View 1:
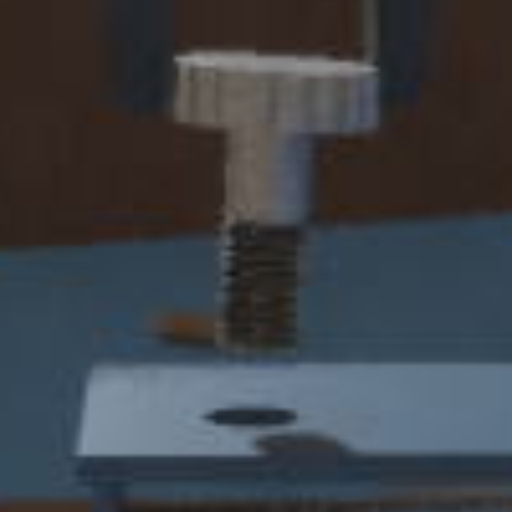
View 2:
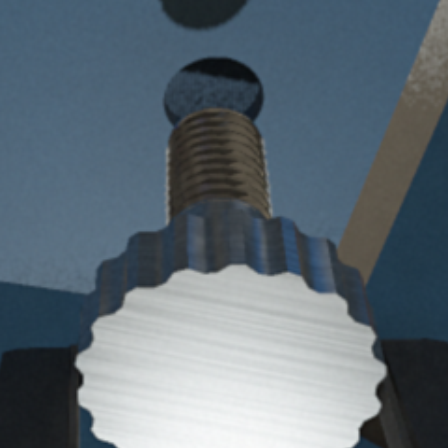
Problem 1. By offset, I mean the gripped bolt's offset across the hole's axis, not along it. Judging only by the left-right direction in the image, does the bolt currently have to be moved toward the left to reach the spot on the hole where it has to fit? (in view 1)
Yes
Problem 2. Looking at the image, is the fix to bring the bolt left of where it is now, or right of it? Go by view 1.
The fix is to bring it left.
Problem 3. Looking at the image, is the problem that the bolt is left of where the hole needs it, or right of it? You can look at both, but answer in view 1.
It's right of it.
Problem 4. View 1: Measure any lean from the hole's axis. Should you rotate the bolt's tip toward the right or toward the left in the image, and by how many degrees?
Toward the right, 4°
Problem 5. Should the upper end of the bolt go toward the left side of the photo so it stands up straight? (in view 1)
Yes
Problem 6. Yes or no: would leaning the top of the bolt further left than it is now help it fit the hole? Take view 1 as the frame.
yes
